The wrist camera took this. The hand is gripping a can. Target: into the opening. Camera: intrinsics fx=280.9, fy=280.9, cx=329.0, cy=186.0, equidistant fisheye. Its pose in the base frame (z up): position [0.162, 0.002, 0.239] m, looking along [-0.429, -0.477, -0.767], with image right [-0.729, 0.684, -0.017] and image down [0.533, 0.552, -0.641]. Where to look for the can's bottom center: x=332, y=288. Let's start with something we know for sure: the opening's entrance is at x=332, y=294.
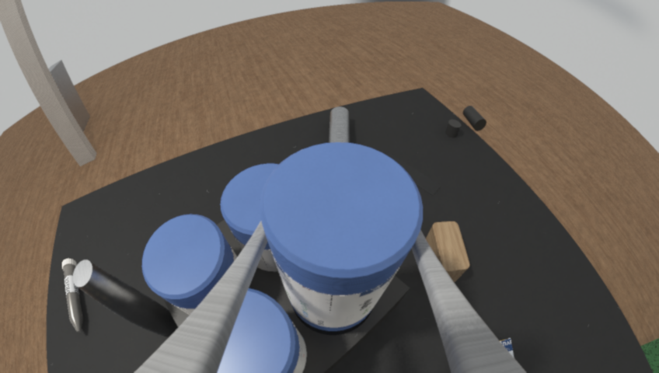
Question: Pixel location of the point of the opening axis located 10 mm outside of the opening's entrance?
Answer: x=332, y=289

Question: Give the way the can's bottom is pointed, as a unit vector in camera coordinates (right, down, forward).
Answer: [-0.02, 0.63, 0.78]

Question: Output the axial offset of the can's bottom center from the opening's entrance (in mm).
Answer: 12.5 mm

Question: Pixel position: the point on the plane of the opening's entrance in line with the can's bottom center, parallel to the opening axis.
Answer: x=332, y=294

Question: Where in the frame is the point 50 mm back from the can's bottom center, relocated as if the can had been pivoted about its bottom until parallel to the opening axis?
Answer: x=331, y=256

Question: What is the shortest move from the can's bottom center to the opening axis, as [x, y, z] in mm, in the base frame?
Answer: [-0.1, 0.0, 0.0]

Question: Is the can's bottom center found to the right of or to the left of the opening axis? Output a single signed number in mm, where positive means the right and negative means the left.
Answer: -0.1

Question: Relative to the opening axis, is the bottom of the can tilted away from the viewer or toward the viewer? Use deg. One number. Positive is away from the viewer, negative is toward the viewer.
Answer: 1

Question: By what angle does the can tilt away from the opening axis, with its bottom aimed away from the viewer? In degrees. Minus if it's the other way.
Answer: 1

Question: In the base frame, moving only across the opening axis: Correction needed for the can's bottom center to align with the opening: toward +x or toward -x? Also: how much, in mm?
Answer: -x, 0.1 mm

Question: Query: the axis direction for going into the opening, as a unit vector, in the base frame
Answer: [0.00, 0.00, -1.00]

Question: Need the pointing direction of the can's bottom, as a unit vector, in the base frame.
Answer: [0.02, -0.04, -1.00]

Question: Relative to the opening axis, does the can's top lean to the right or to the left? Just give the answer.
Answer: Right

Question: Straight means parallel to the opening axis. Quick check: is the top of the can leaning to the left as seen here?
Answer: No.
